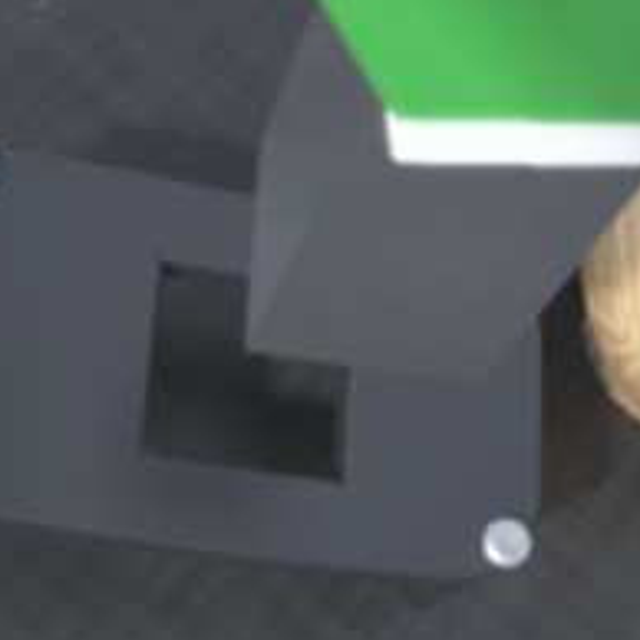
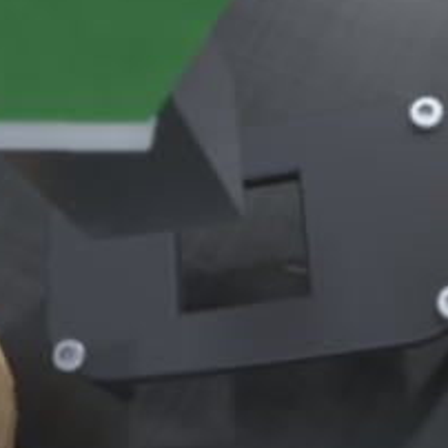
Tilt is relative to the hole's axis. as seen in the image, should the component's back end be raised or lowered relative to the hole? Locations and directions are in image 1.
it should be lowered.
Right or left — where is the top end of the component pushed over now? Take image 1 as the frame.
It is pushed over to the left.
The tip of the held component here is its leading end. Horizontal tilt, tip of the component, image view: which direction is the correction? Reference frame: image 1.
Left
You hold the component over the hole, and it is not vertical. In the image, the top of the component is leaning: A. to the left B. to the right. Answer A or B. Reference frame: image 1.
A
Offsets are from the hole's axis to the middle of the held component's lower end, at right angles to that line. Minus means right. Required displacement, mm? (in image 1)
2 mm
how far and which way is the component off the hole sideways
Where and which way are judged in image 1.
2 mm right
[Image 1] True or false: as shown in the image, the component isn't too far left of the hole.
True
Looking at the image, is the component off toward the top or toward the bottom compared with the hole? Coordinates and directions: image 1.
It's off toward the bottom of the image.
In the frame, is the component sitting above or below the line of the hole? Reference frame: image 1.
Below
